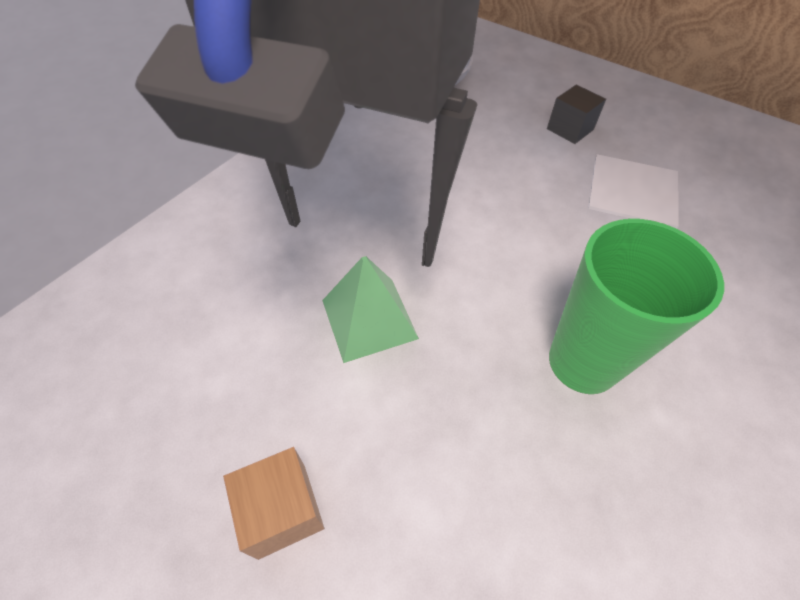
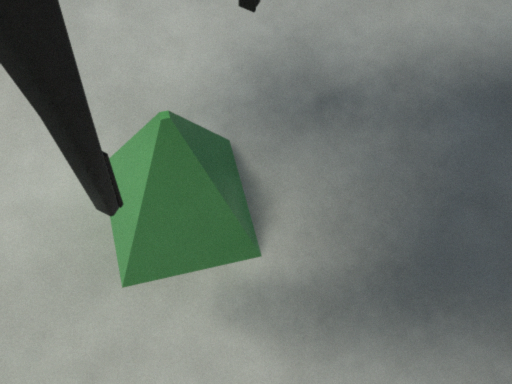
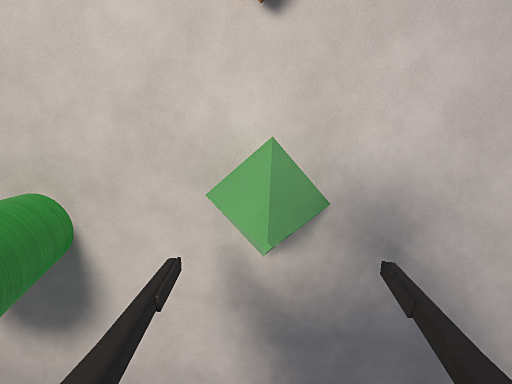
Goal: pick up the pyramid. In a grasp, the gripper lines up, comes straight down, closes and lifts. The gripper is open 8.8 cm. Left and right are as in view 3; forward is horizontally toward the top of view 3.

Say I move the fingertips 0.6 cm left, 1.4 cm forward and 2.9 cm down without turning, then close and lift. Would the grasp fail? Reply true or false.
true
